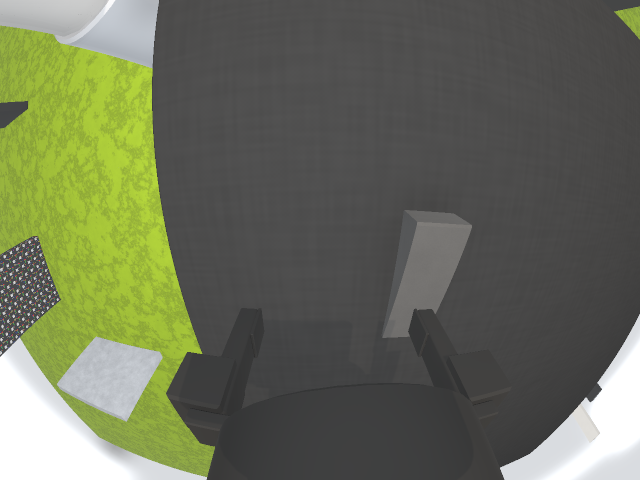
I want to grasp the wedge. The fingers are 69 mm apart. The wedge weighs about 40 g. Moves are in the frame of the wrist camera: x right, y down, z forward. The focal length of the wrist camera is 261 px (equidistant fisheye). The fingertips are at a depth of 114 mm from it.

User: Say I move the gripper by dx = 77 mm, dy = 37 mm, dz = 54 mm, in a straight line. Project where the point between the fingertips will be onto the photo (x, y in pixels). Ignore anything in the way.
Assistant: (436, 340)

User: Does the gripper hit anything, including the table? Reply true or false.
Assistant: false
